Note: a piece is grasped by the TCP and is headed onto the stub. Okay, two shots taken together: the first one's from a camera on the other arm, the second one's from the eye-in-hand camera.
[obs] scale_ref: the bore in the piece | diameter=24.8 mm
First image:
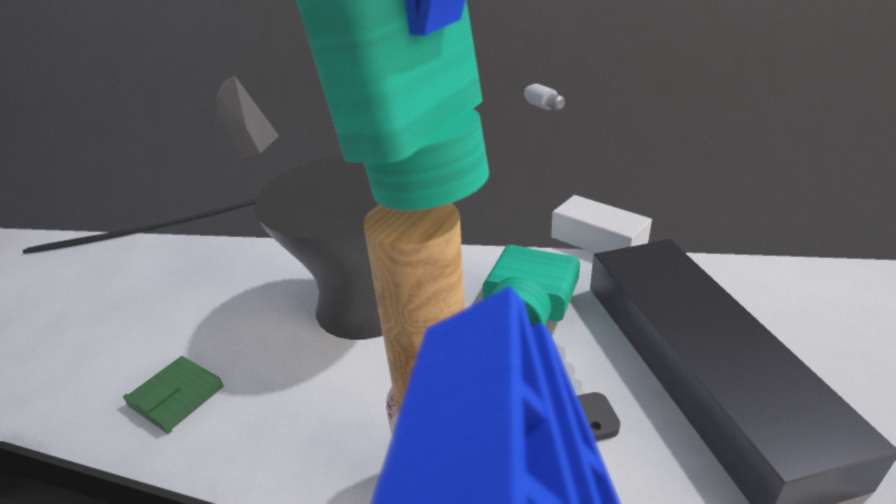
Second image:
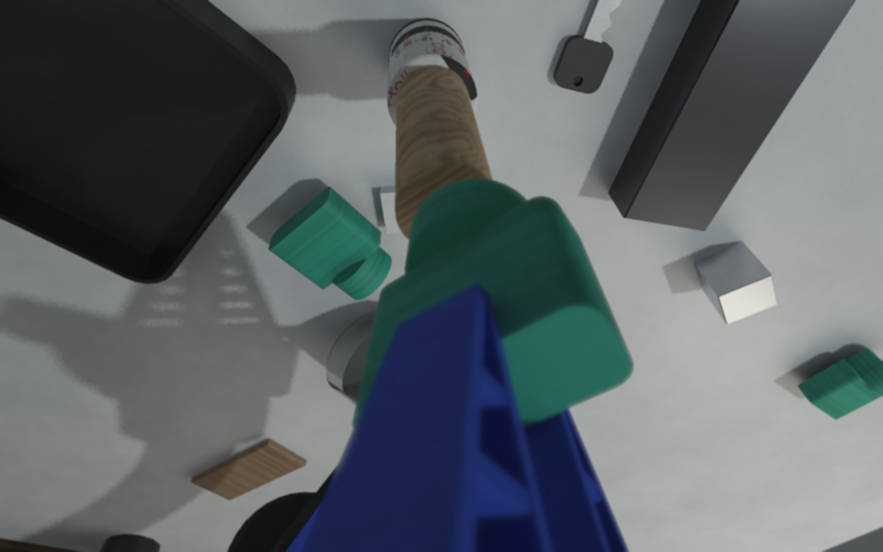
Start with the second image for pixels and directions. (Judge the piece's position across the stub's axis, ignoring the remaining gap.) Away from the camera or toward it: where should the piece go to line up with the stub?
Toward it

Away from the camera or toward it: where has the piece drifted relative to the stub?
Away from it

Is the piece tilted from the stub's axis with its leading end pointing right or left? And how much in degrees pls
Right, 4°

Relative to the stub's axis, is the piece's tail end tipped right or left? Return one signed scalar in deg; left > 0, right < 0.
+4

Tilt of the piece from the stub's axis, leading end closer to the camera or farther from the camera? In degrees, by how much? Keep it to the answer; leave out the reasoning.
Farther, 7°

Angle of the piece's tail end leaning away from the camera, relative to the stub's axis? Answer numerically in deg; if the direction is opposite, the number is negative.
-7

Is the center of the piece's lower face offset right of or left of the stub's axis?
Right

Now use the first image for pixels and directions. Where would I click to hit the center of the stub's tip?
(411, 218)

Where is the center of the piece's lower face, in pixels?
(430, 183)

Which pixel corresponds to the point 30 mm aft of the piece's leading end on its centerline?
(400, 49)

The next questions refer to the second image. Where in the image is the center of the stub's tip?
(447, 211)

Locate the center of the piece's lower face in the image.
(474, 238)

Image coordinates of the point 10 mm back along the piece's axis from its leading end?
(476, 264)

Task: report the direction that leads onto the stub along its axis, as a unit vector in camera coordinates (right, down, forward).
[-0.06, -0.64, 0.77]

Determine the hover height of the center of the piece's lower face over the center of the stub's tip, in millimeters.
8.6 mm

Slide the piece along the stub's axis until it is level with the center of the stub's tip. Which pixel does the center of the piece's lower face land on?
(470, 216)

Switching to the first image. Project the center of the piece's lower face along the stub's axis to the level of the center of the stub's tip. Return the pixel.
(433, 215)

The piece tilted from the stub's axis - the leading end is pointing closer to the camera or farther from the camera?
Closer

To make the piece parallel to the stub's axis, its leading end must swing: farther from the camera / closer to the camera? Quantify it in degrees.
Farther, 4°
